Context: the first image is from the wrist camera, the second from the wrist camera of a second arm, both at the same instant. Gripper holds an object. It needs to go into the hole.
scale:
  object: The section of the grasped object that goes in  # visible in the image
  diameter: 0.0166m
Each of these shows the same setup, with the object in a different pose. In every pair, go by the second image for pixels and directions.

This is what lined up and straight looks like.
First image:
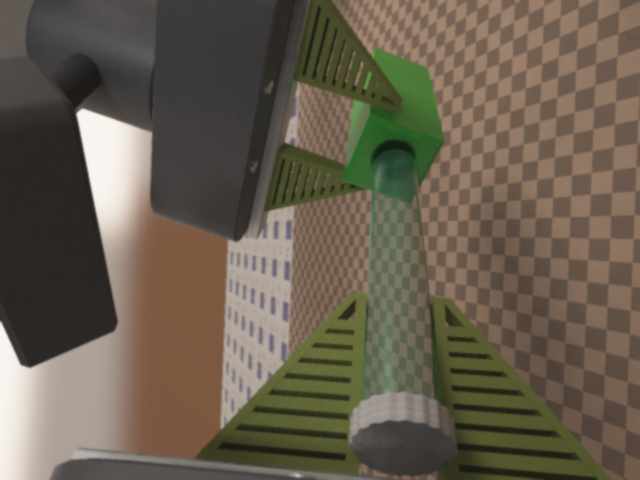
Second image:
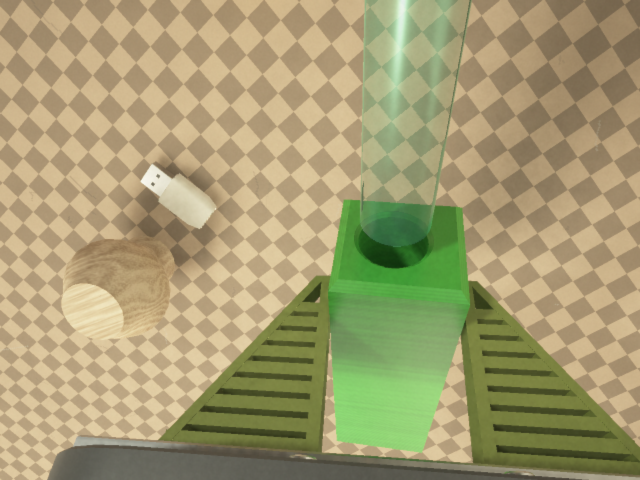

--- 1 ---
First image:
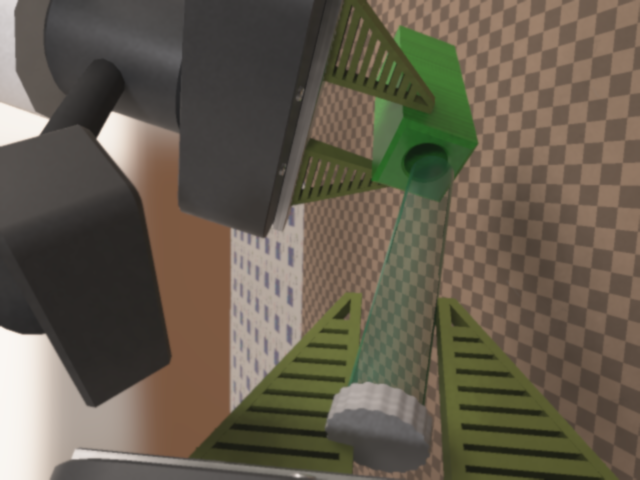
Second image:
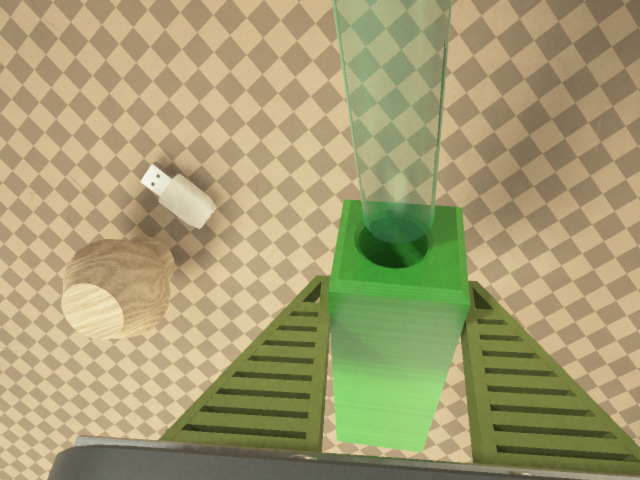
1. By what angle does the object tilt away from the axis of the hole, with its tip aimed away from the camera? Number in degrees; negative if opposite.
+12.5

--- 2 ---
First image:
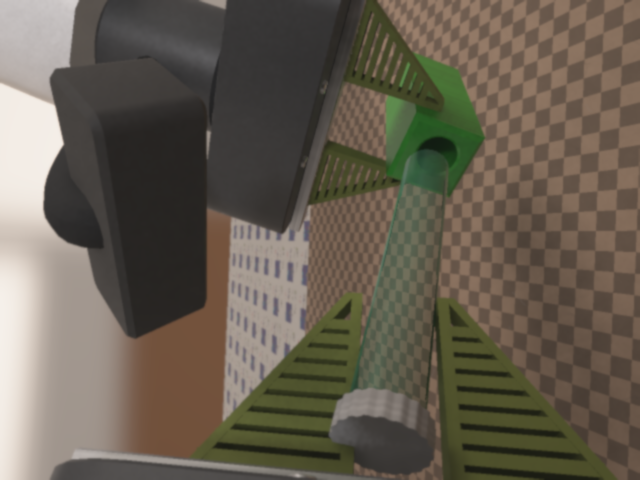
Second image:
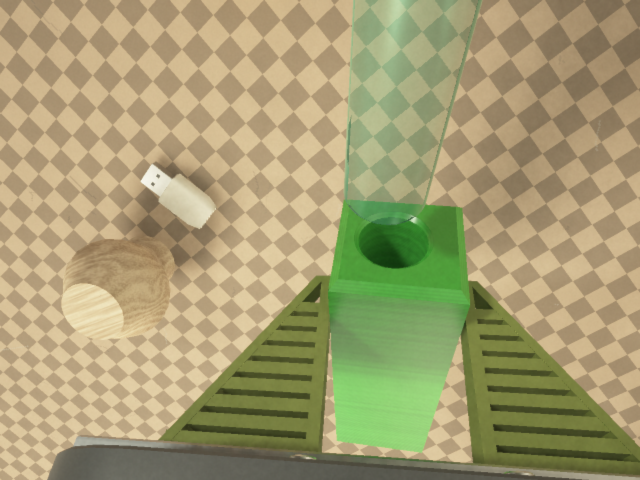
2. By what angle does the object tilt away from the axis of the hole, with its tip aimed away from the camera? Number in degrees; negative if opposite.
+7.6

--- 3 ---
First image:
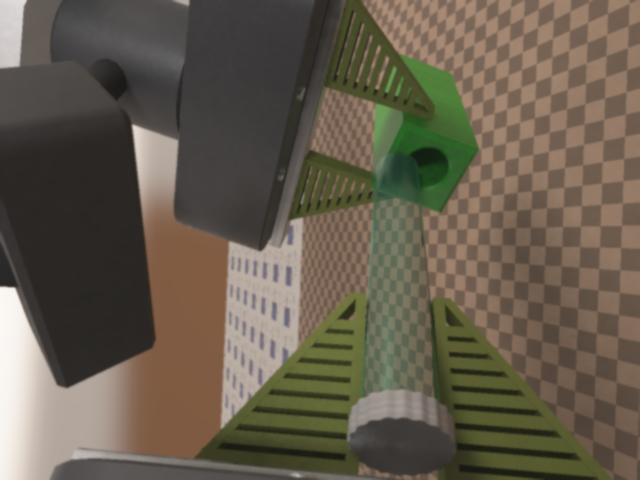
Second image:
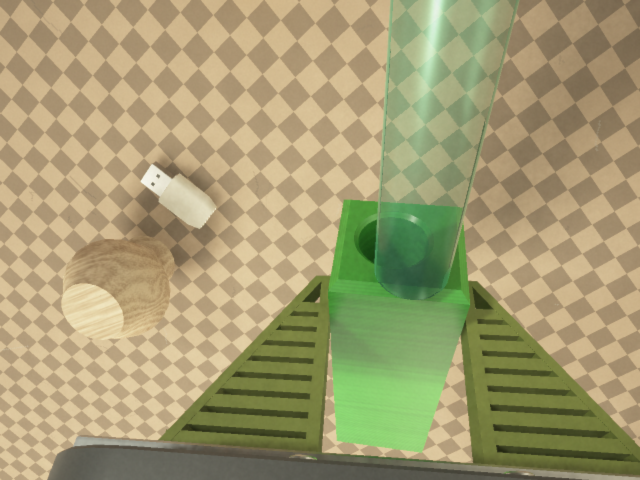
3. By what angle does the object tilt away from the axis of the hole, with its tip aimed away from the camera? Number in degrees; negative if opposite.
+0.7
